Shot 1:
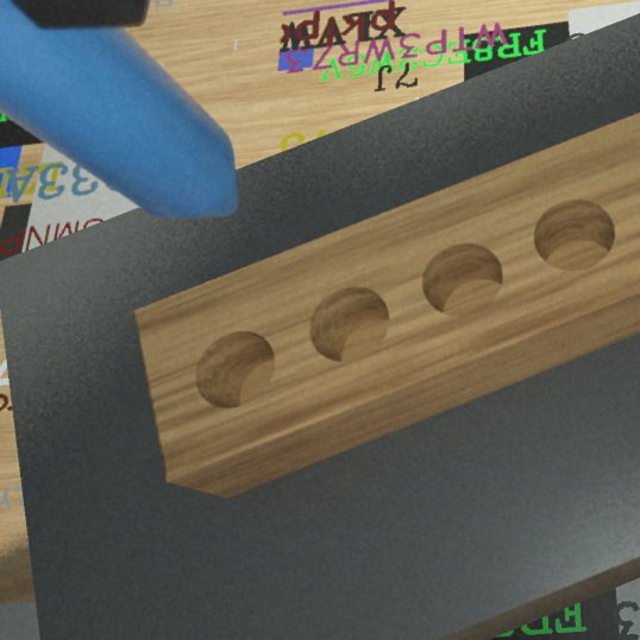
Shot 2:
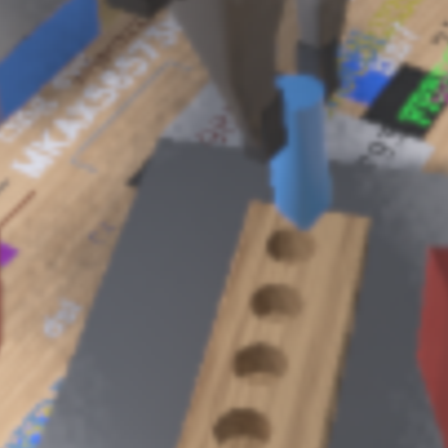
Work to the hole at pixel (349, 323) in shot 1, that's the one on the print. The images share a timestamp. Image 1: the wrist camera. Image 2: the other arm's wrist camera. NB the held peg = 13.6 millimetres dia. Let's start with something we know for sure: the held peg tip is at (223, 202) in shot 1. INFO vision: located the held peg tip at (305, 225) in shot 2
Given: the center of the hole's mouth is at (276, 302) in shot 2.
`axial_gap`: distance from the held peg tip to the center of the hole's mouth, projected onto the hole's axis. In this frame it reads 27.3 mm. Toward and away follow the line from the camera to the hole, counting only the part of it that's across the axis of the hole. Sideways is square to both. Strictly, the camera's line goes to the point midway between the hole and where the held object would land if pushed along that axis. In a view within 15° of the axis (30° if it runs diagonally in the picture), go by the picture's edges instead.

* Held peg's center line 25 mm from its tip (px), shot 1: (51, 58)
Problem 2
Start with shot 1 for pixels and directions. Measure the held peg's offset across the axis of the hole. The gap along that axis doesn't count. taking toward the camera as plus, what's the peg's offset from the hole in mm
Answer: -7 mm
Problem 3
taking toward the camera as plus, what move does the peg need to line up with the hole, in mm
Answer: +7 mm
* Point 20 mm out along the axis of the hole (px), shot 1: (288, 261)
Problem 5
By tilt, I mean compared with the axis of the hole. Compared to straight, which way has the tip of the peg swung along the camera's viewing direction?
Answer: Away from the camera
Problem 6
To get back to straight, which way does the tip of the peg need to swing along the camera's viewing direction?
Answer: Toward the camera
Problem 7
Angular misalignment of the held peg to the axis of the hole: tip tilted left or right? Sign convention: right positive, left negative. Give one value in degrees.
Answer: +4
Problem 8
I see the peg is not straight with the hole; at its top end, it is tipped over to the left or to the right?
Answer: It is tipped to the left.
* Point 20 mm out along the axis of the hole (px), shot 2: (276, 251)
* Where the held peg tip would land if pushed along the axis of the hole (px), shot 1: (321, 299)
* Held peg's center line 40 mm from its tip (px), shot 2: (294, 96)
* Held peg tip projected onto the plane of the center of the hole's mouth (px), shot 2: (303, 296)
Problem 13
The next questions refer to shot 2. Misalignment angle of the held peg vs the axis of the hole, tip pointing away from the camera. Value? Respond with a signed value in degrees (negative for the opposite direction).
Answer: -3
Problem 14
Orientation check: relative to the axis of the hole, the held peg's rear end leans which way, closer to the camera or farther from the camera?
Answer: Farther
